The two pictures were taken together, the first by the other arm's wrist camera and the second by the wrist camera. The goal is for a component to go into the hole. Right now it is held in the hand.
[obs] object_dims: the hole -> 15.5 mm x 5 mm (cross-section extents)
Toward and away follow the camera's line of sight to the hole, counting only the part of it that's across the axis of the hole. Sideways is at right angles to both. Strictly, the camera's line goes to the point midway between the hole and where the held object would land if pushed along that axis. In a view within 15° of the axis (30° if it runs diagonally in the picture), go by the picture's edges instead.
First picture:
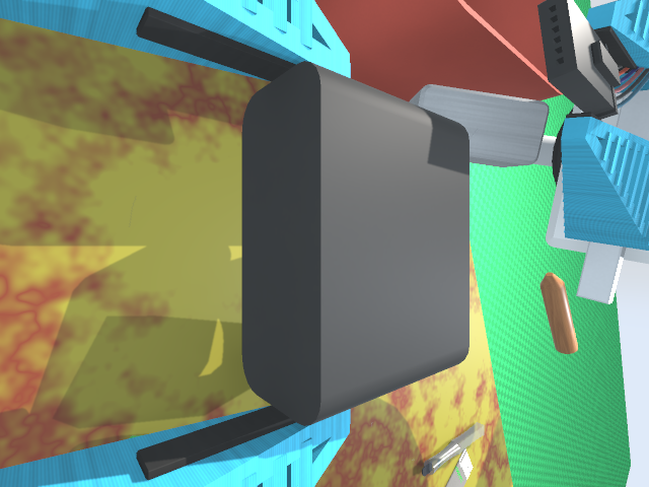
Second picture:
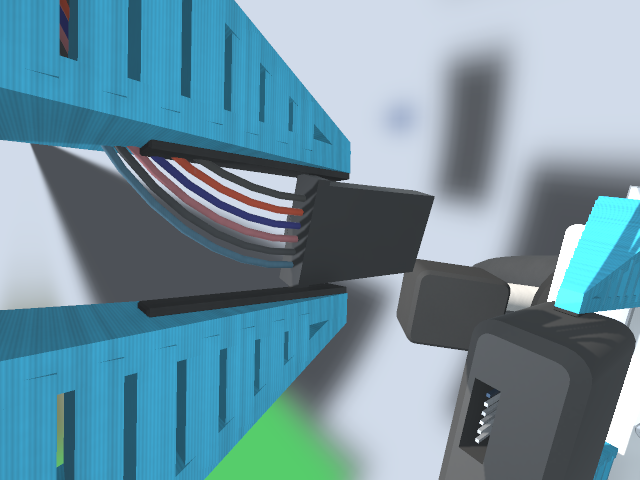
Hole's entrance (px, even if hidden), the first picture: [446, 228]
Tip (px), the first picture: [556, 34]
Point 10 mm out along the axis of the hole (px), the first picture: [472, 230]
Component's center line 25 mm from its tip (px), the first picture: [595, 80]
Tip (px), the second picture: [414, 231]
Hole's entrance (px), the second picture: [478, 420]
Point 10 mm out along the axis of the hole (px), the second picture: [450, 439]
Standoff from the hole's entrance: 10.1 mm
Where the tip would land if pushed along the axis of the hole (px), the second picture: [444, 232]
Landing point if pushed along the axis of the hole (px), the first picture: [533, 11]
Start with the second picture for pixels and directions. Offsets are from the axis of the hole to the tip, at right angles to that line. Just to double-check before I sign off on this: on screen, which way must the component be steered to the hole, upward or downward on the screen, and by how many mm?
Downward, 36.6 mm
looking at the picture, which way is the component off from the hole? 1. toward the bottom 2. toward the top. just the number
2
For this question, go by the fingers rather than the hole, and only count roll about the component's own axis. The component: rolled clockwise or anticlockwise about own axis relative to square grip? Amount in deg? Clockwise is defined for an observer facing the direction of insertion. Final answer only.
Clockwise, 18°
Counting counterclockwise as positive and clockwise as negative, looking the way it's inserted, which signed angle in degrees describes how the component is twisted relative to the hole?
-7°
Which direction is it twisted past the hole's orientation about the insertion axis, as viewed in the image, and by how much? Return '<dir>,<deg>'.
clockwise,7
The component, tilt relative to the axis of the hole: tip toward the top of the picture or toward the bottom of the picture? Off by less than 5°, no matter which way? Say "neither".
neither
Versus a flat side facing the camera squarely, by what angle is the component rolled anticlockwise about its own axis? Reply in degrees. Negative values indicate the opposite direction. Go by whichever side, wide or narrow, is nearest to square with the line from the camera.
-19
